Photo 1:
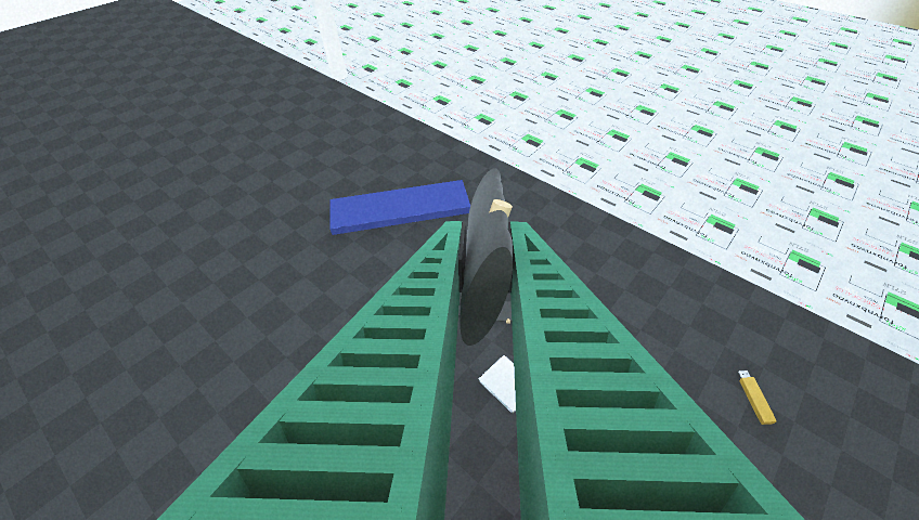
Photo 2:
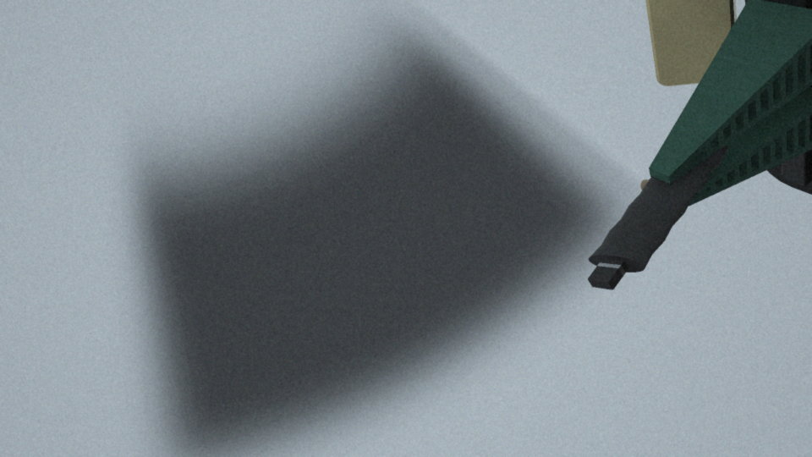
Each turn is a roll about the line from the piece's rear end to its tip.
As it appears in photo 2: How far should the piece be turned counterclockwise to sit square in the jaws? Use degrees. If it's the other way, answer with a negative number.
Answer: -18
